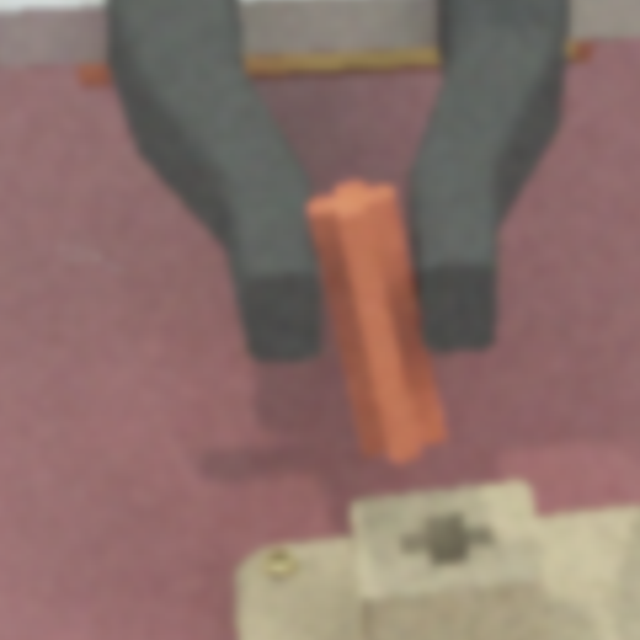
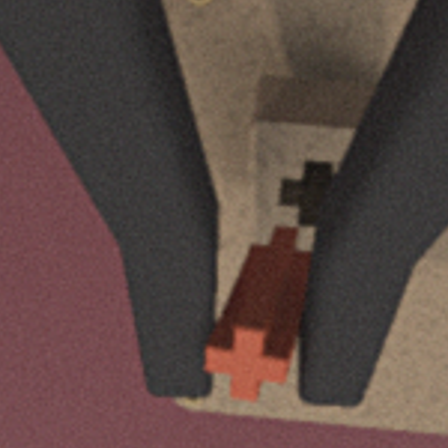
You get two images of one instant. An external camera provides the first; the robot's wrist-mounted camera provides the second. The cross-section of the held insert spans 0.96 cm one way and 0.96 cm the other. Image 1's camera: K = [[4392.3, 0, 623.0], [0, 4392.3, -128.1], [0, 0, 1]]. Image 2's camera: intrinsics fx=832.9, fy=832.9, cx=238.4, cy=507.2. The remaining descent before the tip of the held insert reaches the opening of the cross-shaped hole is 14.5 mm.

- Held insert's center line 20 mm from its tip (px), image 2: [260, 323]
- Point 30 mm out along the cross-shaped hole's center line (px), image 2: [309, 317]
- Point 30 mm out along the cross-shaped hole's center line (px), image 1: [427, 315]
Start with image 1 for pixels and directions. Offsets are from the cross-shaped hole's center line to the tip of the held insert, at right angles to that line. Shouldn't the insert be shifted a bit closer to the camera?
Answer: No
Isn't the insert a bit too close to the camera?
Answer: Yes
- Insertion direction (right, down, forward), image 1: [0.06, 0.91, 0.41]
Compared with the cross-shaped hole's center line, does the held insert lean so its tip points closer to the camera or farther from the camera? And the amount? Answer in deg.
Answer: 9° closer
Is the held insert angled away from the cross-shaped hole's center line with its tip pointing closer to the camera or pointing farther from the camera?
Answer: Closer
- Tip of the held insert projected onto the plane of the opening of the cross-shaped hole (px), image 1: [414, 551]
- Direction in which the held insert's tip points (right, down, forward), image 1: [0.19, 0.95, 0.26]
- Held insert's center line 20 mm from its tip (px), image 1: [369, 283]
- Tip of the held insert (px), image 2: [284, 258]
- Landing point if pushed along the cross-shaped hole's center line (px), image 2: [288, 204]
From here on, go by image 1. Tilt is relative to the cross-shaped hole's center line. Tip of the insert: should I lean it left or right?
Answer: Left.
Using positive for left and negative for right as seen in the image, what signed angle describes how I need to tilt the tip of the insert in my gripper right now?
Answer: 7°
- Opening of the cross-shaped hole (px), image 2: [315, 195]
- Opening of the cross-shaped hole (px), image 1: [446, 539]
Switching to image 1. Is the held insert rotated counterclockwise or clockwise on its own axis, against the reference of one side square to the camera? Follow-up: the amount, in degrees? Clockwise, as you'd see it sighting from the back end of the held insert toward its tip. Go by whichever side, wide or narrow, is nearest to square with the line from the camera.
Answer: Can't tell exactly from this view: probably between 23° clockwise and 5° counterclockwise. I'd look again from closer, or from another side.
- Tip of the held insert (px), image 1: [404, 444]
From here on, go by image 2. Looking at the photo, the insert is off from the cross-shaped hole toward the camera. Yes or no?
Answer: No
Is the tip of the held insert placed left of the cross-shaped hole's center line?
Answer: Yes
